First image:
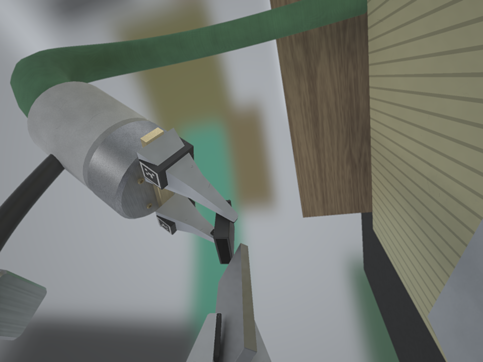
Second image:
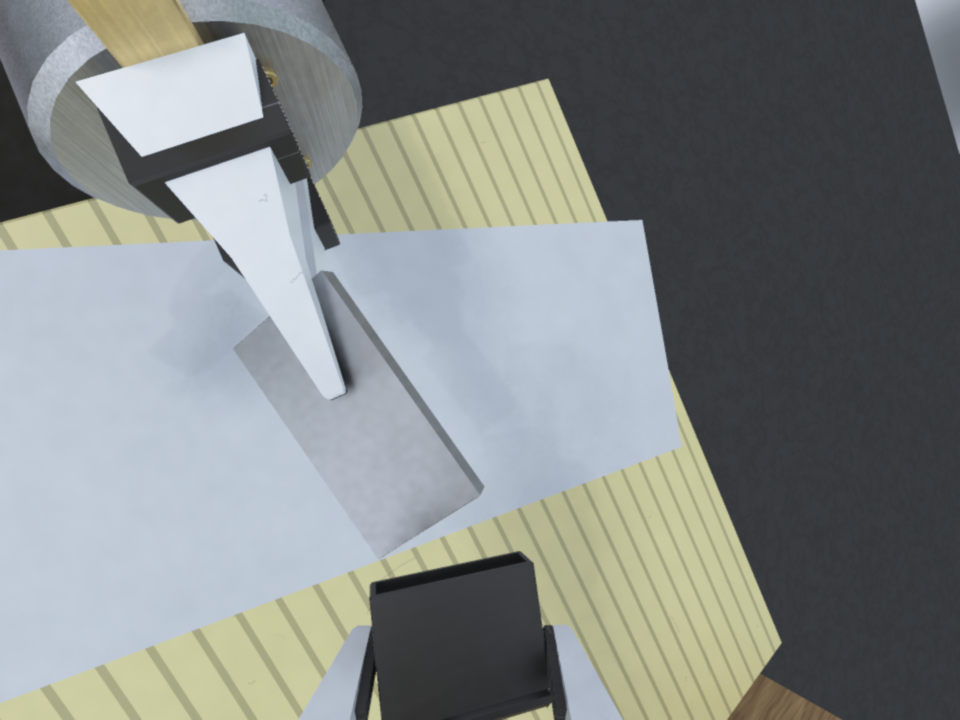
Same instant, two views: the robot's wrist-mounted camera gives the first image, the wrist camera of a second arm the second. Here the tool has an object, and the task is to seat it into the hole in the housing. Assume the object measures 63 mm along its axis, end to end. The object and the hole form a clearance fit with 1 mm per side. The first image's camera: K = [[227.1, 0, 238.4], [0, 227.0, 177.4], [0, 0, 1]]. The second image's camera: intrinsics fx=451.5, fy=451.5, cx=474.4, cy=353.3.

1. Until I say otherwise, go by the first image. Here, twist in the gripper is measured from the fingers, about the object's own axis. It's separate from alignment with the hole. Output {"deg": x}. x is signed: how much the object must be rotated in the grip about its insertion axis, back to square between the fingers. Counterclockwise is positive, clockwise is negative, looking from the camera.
{"deg": 25.2}
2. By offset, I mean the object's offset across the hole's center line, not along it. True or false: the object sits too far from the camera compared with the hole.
False
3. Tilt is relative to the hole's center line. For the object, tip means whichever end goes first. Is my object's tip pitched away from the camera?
Yes.
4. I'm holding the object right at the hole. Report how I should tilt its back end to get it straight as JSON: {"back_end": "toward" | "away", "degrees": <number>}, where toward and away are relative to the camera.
{"back_end": "away", "degrees": 28.3}
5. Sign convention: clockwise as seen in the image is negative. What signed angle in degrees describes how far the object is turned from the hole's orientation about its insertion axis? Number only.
-29.8
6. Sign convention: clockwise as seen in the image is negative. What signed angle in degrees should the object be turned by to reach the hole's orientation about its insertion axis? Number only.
29.8
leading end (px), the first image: (232, 264)
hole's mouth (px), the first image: (224, 252)
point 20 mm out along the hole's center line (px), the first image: (222, 283)
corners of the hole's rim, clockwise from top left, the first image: (215, 238), (226, 238), (231, 263), (221, 263)
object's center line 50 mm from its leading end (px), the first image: (231, 343)
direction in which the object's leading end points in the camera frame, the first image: [-0.01, -0.28, 0.96]
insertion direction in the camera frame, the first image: [0.01, -0.70, 0.71]
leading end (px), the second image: (431, 524)
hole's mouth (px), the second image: (451, 572)
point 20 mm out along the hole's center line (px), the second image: (440, 482)
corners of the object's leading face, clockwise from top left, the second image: (387, 549), (485, 487), (480, 495), (378, 559)
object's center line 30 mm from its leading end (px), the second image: (359, 421)
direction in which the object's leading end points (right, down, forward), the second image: [0.58, 0.81, -0.04]
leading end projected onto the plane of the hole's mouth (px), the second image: (435, 565)
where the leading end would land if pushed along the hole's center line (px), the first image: (233, 249)
